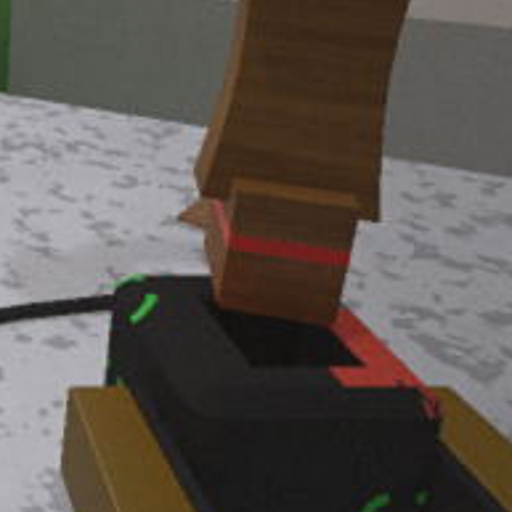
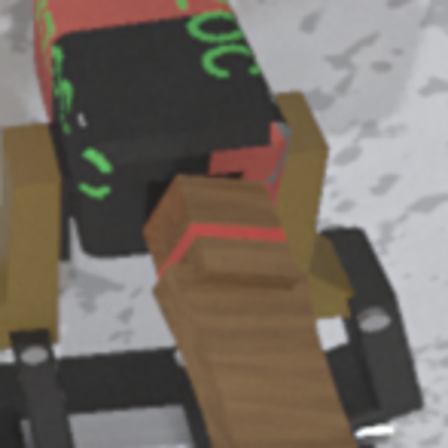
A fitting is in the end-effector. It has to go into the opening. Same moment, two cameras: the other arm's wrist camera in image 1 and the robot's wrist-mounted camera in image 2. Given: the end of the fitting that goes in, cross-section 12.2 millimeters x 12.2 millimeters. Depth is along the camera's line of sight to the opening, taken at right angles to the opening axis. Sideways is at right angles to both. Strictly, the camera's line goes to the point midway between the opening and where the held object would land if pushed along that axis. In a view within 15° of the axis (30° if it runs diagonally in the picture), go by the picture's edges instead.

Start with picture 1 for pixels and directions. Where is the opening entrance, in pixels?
(280, 329)
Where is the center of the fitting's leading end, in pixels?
(264, 286)
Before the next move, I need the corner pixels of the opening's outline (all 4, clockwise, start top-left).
(201, 296), (304, 296), (369, 364), (253, 364)
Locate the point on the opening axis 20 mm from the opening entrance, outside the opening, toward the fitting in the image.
(305, 172)
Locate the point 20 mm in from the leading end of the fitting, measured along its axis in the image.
(293, 137)
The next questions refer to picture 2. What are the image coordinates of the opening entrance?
(193, 208)
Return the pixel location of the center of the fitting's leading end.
(201, 204)
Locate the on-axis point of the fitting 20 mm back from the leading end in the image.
(244, 332)
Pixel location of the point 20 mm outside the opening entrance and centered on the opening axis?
(235, 327)
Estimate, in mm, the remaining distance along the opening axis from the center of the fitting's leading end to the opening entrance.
2.8 mm
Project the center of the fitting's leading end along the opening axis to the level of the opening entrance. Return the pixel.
(195, 188)
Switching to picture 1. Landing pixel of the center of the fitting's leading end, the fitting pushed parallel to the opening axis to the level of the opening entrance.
(261, 307)
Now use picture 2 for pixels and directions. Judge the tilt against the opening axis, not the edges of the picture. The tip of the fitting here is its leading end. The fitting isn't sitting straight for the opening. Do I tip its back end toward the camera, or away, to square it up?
Toward
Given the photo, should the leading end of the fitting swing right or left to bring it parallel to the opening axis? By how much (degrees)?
1° left
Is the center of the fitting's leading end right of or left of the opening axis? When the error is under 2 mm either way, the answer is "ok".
ok
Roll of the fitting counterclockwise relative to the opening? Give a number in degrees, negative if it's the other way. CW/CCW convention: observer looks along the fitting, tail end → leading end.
-17
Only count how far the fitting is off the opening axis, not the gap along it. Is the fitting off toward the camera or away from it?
toward
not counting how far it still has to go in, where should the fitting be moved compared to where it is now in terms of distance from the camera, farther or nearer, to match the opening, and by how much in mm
farther, 4.1 mm
